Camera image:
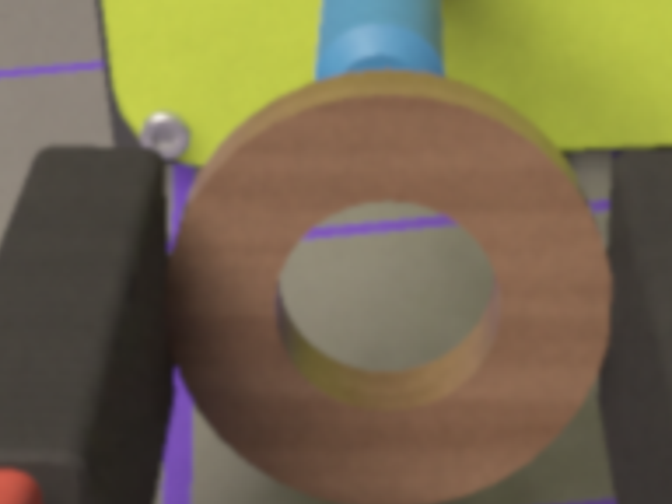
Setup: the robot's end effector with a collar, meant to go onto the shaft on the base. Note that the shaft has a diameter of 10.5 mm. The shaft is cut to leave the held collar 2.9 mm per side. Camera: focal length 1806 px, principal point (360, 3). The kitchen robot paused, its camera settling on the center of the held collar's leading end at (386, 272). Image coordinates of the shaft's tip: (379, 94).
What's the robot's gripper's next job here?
Tilt the collar's tail end 8 degrees to the far side, pivoting on its leading end. Shift the collar 10.0 mm to the near side. Then guide it straight on.
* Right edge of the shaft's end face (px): (422, 94)
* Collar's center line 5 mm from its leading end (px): (387, 300)
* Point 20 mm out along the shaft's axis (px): (377, 220)
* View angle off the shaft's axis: 25 degrees
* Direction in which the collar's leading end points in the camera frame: [0.00, -0.25, 0.97]
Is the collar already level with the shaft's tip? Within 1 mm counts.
No
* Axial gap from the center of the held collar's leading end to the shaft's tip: 10.2 mm
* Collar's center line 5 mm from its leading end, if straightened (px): (386, 308)
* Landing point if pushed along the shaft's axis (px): (386, 206)
